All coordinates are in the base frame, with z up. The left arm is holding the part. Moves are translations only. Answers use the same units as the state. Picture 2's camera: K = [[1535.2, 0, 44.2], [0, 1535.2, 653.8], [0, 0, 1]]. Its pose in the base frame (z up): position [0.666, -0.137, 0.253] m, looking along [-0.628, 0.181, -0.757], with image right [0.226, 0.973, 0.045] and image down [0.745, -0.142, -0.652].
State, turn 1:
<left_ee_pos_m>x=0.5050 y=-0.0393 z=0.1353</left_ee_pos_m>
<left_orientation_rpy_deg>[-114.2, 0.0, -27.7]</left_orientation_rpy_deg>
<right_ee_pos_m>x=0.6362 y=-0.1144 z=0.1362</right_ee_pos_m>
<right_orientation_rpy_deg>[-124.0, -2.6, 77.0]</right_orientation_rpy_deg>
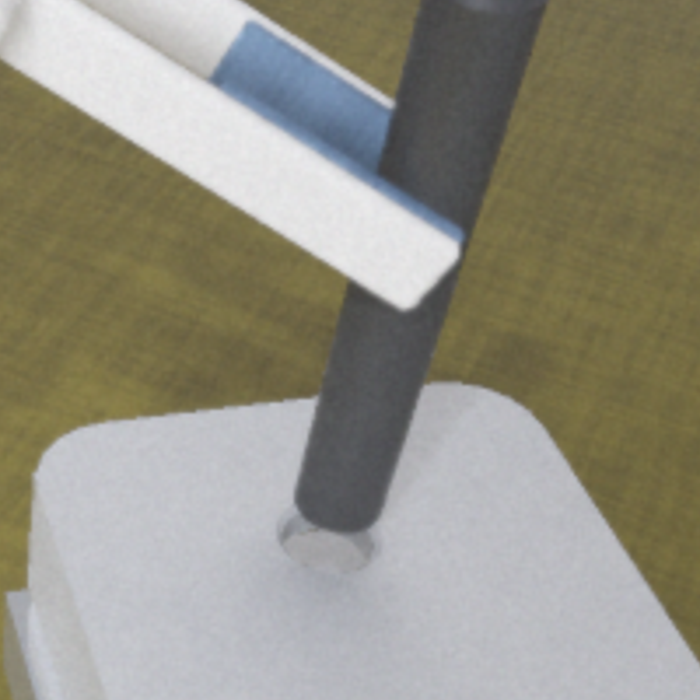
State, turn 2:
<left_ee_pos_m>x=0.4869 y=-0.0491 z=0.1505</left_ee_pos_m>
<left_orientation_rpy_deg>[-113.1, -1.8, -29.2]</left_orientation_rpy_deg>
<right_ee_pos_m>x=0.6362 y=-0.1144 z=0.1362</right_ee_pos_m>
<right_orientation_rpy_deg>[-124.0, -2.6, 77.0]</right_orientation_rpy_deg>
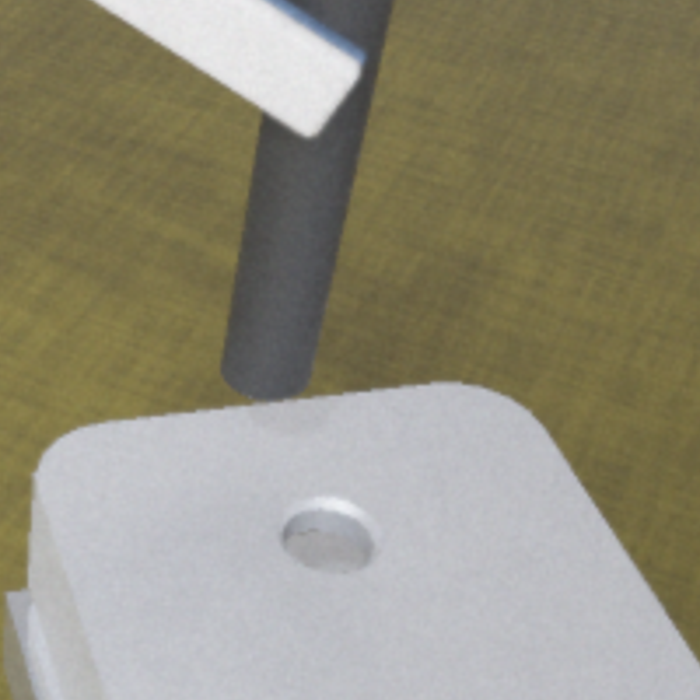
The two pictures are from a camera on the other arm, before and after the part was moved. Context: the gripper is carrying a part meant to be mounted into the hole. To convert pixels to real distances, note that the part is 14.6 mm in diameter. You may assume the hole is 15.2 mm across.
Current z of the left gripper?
0.1505 m
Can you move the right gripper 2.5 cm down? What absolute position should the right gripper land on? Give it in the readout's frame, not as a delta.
x=0.6362 y=-0.1144 z=0.1112
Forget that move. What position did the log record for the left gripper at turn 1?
x=0.5050 y=-0.0393 z=0.1353
